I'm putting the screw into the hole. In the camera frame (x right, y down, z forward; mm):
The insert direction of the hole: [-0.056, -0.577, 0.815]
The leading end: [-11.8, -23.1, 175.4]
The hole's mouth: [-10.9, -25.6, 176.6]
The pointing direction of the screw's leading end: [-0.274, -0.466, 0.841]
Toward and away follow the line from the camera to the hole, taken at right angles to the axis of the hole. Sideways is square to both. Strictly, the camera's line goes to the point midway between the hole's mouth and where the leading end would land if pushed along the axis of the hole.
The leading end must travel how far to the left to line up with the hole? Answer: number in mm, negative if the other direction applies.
-1.0

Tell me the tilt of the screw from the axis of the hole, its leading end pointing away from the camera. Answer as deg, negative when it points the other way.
7

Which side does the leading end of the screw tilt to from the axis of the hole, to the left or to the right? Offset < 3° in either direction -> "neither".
Left

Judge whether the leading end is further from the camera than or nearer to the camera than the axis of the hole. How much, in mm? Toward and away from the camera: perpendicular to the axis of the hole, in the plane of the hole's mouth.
1.5 mm further
